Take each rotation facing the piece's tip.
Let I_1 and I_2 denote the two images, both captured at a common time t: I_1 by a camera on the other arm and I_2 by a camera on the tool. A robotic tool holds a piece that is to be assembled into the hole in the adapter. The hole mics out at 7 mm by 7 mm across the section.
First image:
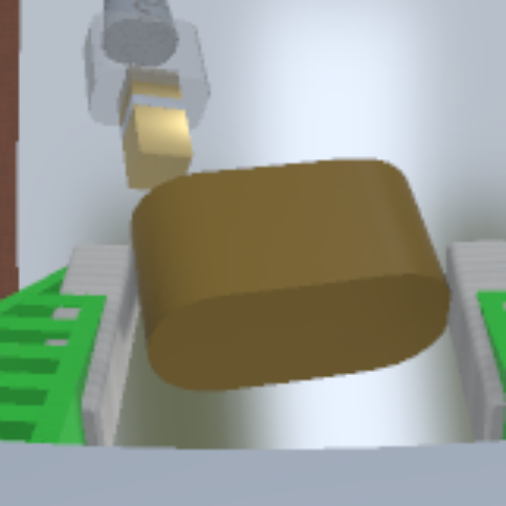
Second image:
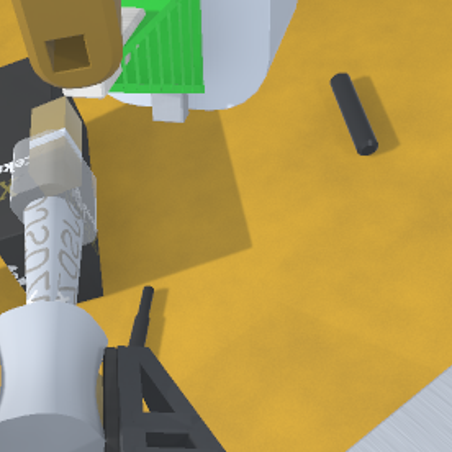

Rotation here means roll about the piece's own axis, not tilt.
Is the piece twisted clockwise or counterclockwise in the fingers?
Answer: Clockwise
